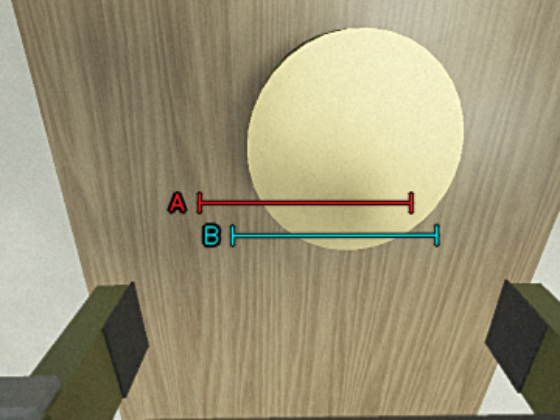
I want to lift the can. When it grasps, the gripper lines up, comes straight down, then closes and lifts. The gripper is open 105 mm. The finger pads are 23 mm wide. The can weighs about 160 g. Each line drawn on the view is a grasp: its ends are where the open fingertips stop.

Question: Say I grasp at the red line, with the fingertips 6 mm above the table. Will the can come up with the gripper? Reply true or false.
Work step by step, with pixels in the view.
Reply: Open fingertips: [199, 202] and [411, 202]
Way in: a finger hits the can at [435, 200].
Answer: false
